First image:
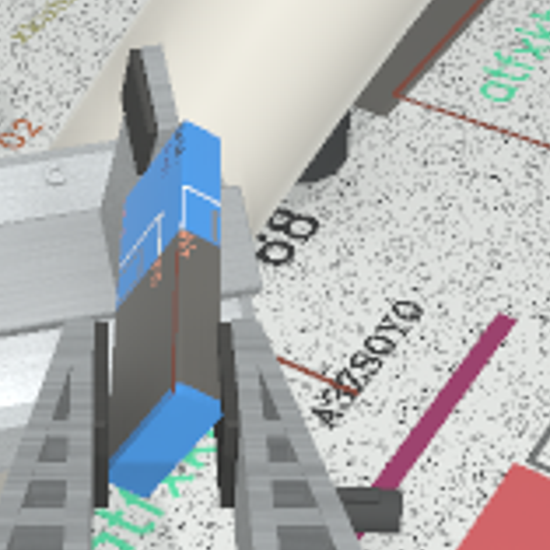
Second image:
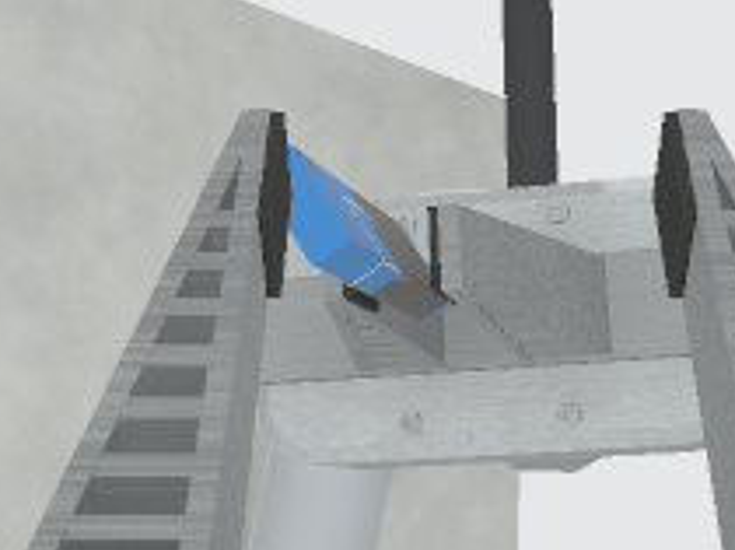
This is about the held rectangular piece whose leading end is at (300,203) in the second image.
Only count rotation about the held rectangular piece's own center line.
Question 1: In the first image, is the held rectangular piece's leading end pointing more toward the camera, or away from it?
Away

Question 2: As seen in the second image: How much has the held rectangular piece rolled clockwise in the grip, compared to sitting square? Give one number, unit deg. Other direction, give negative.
-30

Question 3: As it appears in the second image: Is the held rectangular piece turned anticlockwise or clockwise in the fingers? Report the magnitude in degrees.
Anticlockwise, 30°

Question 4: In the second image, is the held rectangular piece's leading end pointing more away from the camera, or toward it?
Toward

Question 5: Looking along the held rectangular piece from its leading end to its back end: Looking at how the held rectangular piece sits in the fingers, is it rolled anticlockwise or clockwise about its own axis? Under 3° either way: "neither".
Anticlockwise

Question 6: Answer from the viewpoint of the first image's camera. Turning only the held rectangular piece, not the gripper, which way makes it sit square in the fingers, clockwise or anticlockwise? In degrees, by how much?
Anticlockwise, 30°
